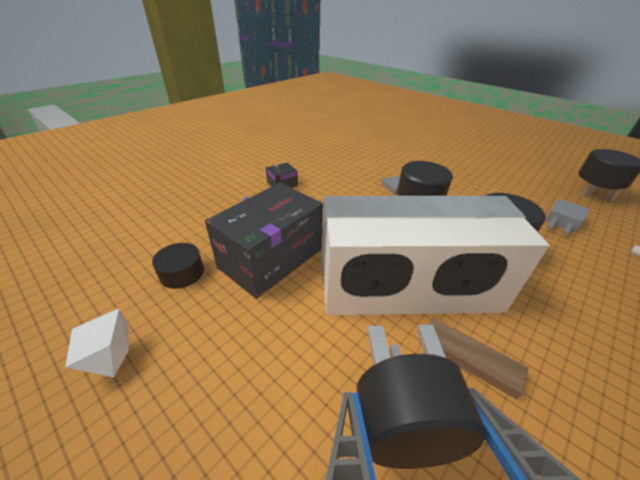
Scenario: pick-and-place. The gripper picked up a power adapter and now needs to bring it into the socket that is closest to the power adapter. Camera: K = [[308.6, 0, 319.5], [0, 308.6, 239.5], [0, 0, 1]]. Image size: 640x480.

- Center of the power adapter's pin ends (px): (395, 339)
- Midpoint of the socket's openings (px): (376, 276)
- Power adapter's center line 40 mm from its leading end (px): (422, 438)
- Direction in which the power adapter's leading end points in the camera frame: [-0.04, -0.62, 0.78]
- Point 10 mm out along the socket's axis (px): (379, 290)
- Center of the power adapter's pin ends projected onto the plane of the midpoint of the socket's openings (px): (378, 272)
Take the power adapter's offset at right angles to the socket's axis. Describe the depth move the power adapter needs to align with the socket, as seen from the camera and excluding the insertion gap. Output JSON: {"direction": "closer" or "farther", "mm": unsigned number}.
{"direction": "farther", "mm": 3.3}
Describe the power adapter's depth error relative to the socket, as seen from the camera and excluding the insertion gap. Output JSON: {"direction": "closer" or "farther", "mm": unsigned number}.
{"direction": "closer", "mm": 3.3}
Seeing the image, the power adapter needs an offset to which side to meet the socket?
The left
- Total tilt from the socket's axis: 1°
